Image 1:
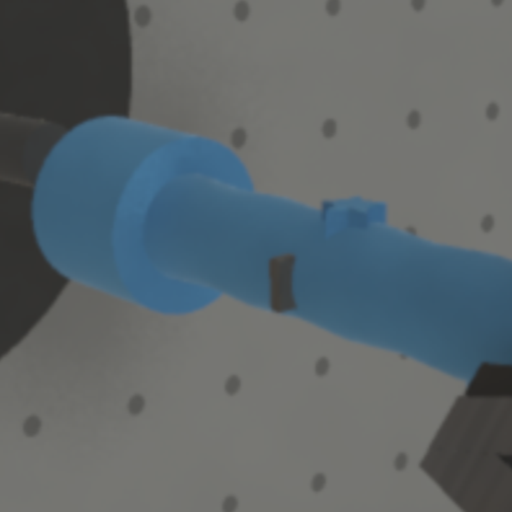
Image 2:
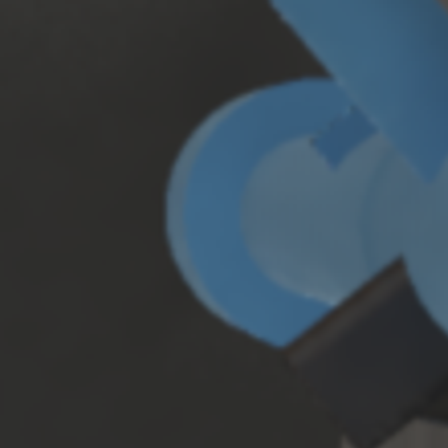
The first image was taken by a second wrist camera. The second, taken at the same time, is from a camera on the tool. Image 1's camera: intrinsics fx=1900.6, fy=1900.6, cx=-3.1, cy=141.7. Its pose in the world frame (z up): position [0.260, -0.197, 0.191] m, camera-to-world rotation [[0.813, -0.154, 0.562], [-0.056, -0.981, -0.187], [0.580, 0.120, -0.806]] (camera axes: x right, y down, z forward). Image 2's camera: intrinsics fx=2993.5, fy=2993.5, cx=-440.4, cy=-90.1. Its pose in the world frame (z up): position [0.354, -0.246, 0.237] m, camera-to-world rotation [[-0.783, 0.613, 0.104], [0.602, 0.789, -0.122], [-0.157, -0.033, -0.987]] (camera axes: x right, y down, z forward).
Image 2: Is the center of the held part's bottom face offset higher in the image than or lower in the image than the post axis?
higher
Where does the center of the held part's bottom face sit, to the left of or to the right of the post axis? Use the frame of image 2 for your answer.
left
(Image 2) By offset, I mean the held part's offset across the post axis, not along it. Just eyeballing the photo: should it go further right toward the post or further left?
It should go further right.
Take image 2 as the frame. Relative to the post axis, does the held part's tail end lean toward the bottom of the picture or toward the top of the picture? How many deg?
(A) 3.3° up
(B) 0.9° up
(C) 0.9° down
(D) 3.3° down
A
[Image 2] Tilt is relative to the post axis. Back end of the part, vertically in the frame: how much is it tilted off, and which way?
3.3°, up
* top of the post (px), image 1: (49, 156)
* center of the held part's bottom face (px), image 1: (101, 200)
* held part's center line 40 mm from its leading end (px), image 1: (480, 317)
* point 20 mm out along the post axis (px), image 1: (215, 191)
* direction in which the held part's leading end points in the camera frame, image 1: [-0.53, -0.15, 0.84]
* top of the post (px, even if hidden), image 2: (308, 246)
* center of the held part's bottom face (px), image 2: (295, 214)
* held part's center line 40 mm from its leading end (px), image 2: (421, 224)
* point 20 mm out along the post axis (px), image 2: (345, 279)
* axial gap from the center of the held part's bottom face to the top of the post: 0.0071 m
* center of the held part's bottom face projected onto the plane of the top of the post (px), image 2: (284, 205)
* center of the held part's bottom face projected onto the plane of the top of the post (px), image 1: (47, 187)
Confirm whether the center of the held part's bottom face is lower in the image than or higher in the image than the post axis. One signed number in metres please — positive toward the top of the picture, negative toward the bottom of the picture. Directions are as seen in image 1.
-0.0025
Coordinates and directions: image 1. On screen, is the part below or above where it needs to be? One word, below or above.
below
